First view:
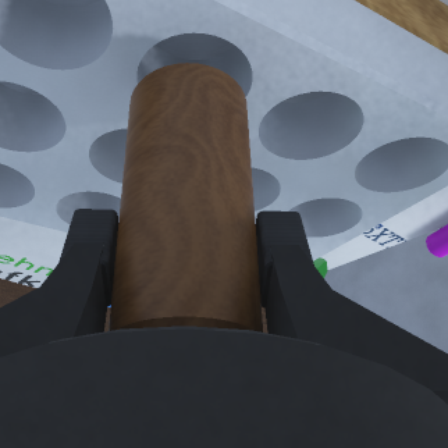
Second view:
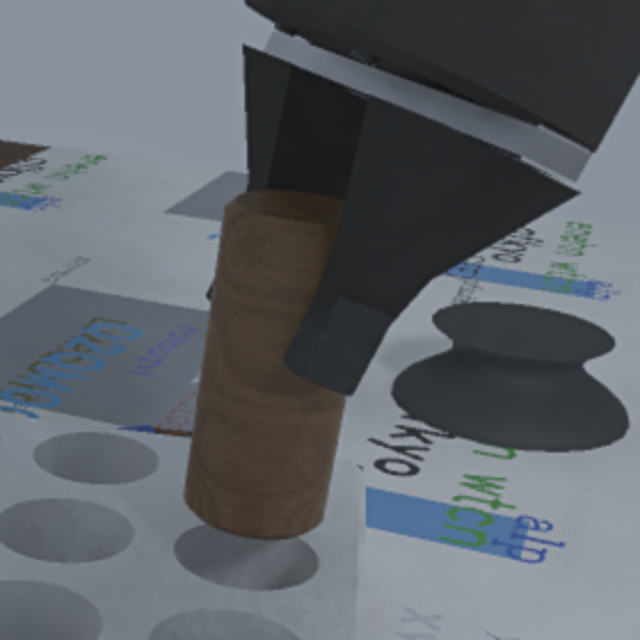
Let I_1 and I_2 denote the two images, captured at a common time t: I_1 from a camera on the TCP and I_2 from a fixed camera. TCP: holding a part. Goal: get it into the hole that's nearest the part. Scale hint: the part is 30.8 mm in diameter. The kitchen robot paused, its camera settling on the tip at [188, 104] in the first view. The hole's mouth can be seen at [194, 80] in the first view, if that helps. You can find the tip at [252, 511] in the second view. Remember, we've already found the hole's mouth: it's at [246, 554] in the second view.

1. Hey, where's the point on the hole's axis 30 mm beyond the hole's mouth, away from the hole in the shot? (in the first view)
[194, 169]

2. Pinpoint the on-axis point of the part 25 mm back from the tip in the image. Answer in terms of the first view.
[187, 180]

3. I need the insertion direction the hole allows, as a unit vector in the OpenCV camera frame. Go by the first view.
[0.01, -0.88, 0.47]

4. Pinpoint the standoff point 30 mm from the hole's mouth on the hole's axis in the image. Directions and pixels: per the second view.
[261, 429]

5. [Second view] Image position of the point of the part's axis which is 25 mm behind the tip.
[269, 405]

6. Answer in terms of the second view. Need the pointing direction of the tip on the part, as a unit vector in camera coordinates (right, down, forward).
[-0.09, 0.91, 0.40]

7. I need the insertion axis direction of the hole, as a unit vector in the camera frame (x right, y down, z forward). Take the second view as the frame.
[-0.05, 0.91, 0.41]

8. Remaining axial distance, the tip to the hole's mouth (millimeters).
10 mm

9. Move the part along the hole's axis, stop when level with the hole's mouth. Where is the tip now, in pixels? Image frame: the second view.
[247, 550]

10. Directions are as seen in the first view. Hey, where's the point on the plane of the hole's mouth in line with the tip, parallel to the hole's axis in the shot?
[188, 78]

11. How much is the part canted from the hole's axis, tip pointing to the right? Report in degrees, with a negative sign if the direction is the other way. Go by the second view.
-2

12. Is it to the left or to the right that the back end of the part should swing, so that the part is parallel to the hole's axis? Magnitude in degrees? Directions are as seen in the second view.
Left, 2°

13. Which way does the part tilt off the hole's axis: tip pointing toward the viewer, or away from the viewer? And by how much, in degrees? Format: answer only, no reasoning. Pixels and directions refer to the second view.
Toward, 1°

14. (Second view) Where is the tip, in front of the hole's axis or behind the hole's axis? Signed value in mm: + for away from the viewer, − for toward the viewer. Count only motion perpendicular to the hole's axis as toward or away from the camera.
2

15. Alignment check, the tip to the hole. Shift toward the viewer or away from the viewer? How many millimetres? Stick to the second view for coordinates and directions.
Toward, 2 mm

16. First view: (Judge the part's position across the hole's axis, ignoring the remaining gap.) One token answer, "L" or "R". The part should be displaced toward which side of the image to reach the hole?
R
